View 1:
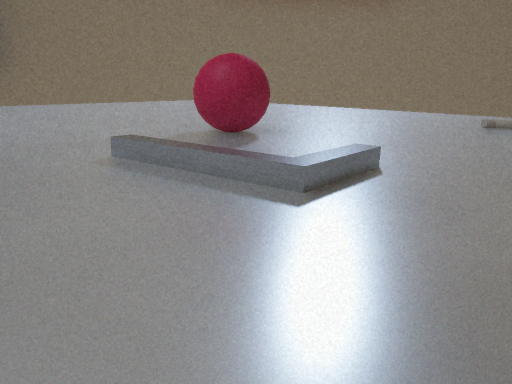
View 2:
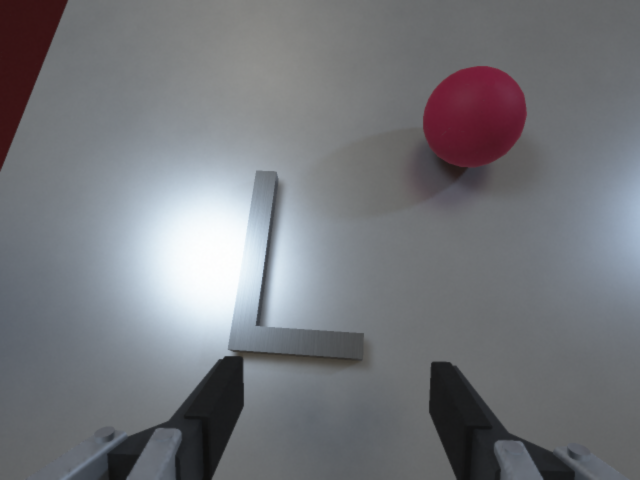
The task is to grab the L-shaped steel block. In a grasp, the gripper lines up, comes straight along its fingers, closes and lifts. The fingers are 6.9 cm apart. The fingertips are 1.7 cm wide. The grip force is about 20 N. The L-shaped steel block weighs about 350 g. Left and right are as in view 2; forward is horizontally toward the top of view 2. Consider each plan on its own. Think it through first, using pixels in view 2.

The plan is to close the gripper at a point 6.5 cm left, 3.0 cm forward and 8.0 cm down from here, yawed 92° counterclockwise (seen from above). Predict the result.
Open fingertips: (219, 399) and (230, 281)
Their height above the table: 4.4 cm
Way in: clear.
Between the pads: nothing. They close 5.4 cm to the side of it.
Answer: The fingers miss it, and close on air.

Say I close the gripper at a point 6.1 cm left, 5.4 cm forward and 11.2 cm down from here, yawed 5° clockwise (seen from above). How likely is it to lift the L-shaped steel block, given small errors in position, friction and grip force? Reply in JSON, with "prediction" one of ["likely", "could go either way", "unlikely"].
Open fingertips: (199, 303) and (295, 314)
Their height above the table: 1.2 cm
Way in: a finger hits the L-shaped steel block at (302, 331).
Answer: {"prediction": "unlikely"}

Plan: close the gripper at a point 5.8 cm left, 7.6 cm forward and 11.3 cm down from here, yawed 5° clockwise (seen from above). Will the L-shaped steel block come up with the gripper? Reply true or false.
Open fingertips: (207, 274) and (301, 284)
Their height above the table: 1.1 cm
Way in: clear.
The fingers overlap it by 0.7 cm from their tips.
Width at the pads: 1.7 cm
Once gripped, the pads press on it head-on.
Weight: about 350 g
Center of mass: (272, 283)
The pads can hold that.
Answer: true
